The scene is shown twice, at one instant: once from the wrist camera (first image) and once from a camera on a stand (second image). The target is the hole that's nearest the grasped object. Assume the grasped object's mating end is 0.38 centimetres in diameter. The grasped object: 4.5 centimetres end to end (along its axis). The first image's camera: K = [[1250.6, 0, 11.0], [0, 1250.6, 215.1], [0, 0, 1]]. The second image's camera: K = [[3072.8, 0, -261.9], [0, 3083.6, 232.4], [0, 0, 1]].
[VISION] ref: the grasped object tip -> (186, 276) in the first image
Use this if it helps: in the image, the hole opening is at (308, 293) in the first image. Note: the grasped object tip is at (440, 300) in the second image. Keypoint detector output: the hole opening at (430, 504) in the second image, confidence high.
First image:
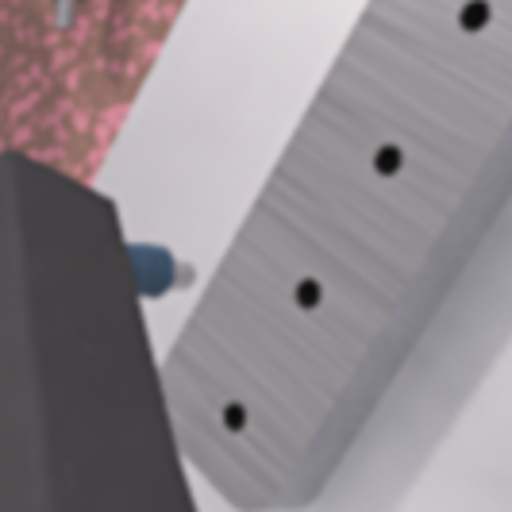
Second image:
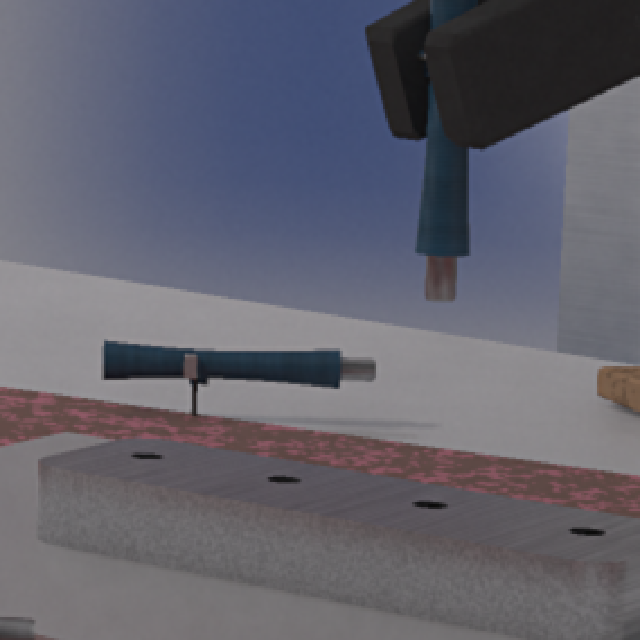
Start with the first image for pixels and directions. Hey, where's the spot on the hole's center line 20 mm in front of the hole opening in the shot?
(213, 280)

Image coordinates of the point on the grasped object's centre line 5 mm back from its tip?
(158, 272)

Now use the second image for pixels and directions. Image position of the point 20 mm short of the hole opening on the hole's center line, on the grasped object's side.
(438, 343)

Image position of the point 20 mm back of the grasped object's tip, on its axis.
(447, 136)

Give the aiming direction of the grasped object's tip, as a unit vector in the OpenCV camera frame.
[-0.02, 0.99, 0.12]

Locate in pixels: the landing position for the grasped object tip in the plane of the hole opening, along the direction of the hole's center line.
(430, 504)

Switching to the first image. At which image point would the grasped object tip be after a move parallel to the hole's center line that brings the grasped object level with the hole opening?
(309, 293)
